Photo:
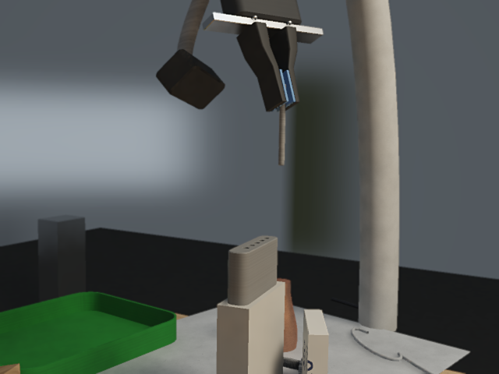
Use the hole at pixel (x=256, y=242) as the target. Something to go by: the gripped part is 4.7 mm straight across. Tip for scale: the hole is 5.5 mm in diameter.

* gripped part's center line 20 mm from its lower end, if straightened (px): [281, 139]
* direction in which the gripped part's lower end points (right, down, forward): [-0.02, 1.00, 0.10]
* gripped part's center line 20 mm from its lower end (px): [281, 139]
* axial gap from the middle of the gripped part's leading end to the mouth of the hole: 63.8 mm

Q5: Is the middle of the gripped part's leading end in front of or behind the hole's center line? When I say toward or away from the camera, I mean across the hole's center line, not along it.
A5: in front
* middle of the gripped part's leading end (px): [281, 165]
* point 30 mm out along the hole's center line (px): [257, 205]
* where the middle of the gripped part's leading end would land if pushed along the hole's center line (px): [279, 246]
